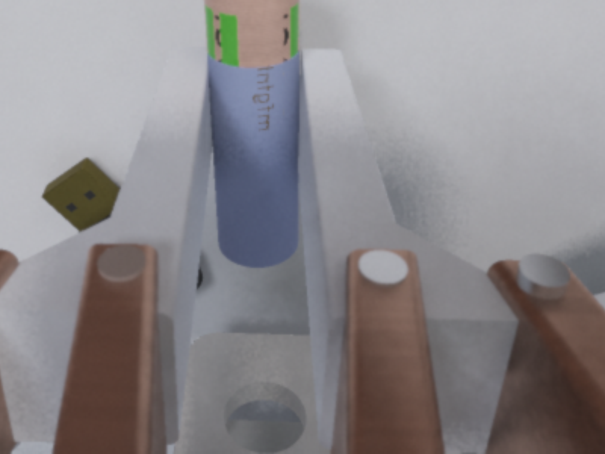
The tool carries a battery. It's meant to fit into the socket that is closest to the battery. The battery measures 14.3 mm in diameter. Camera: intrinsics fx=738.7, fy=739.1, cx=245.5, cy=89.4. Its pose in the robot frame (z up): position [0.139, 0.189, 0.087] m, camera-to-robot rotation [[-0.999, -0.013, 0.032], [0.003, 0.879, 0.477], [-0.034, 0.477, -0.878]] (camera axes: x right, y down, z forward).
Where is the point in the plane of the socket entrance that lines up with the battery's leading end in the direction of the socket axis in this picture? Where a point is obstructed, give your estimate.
[255, 380]

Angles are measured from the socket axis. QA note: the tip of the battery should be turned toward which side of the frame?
Left

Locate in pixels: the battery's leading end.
[258, 242]

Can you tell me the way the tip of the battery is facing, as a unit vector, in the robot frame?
[-0.03, 1.00, 0.00]

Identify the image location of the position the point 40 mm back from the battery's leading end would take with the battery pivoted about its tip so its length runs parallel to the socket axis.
[263, 36]

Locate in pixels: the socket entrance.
[264, 415]

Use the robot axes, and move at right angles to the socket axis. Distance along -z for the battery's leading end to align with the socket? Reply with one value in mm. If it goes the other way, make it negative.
-8.2

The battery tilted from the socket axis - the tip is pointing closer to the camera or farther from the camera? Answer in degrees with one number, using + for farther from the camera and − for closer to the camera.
0

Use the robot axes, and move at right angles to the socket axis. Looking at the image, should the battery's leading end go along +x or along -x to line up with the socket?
-x

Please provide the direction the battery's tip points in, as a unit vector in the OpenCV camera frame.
[0.03, 0.88, 0.47]

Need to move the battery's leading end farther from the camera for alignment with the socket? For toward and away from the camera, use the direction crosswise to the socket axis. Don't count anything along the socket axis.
no

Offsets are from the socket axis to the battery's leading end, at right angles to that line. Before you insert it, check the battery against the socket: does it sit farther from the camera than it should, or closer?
Farther

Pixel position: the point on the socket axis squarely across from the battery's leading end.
[269, 274]

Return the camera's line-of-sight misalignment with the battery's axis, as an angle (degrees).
50°

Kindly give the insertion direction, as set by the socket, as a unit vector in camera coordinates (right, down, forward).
[-0.01, 0.88, 0.48]

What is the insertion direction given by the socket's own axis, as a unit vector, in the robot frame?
[0.01, 1.00, 0.00]

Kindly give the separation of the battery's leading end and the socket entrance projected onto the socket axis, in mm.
35.7 mm

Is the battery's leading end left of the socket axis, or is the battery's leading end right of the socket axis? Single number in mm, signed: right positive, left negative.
-2.1

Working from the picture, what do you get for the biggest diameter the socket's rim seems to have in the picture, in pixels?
83 px

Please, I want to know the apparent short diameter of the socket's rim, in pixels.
71 px
